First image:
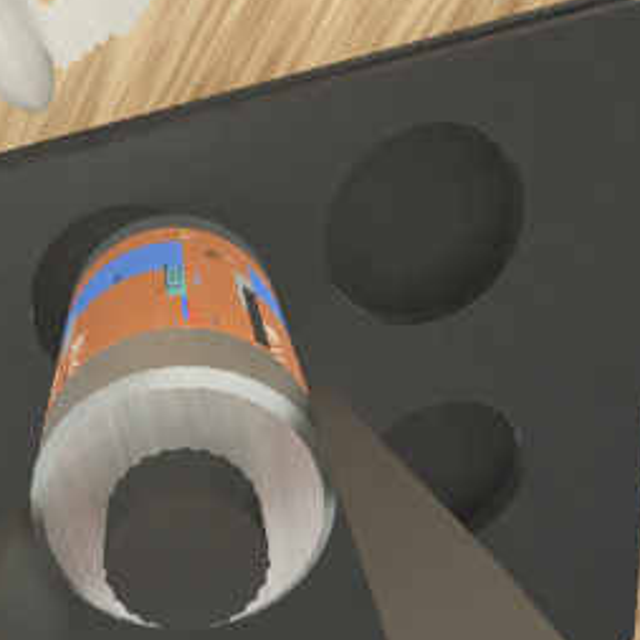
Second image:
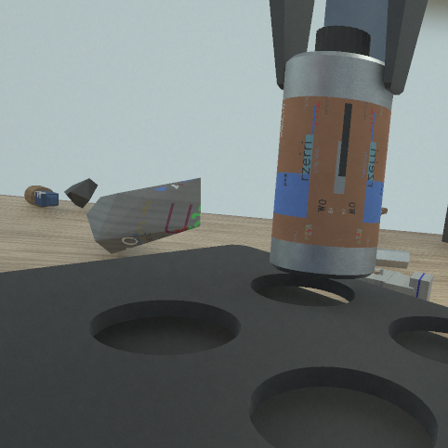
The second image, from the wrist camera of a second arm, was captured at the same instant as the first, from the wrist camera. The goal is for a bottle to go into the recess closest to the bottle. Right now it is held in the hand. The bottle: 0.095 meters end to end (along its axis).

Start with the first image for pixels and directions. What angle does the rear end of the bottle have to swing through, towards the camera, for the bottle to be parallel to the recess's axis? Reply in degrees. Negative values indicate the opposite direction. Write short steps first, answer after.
Leading end at (172, 314)
50 mm back along its center line: (178, 414)
If it were straight, that would be at (204, 424)
The difference has a component of 15.2 px nearer to the camera
At about 5.11 px/mm, that's 15.2 / 5.11 = 3.0 mm
Its rear end leans asin(3.0 / 50) = 3° that way, so its leading end points further from the camera
=> -3
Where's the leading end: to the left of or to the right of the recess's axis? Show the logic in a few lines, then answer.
Leading end at (172, 314), recess at (130, 305)
Gap along the axis ≈ 10.6 mm
Pushed straight in, it lands at (167, 296)
Its miss has a component of 38.0 px to the right
Scale that way ≈ 4.42 px/mm
Offset = 38.0 / 4.42 = 8.6 mm
=> right
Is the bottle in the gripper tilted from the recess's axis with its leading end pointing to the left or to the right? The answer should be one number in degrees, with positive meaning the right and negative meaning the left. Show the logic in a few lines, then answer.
Leading end at (172, 314)
50 mm back along its center line: (178, 414)
If it were straight, that would be at (204, 424)
The difference has a component of 23.5 px to the left
At about 5.82 px/mm, that's 23.5 / 5.82 = 4.0 mm
Its rear end leans asin(4.0 / 50) = 5° that way, so its leading end points to the right
=> 5
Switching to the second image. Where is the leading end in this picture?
(321, 269)
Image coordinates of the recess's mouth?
(303, 288)
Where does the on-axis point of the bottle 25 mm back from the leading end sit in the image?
(327, 209)
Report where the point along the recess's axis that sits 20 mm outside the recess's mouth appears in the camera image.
(308, 243)
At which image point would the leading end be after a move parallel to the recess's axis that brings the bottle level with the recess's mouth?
(318, 293)
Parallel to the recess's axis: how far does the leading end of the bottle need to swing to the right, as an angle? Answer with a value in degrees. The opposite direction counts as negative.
-2
